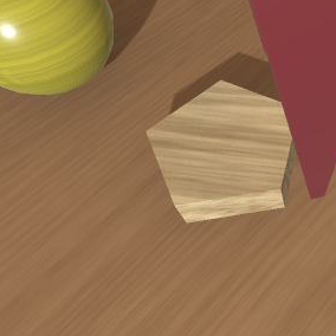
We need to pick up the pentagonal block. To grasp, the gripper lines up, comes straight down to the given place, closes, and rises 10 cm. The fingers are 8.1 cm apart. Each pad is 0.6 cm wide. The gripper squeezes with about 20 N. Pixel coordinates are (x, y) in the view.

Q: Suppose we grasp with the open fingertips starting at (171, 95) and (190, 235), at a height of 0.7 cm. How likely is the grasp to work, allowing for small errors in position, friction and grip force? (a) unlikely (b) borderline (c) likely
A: c
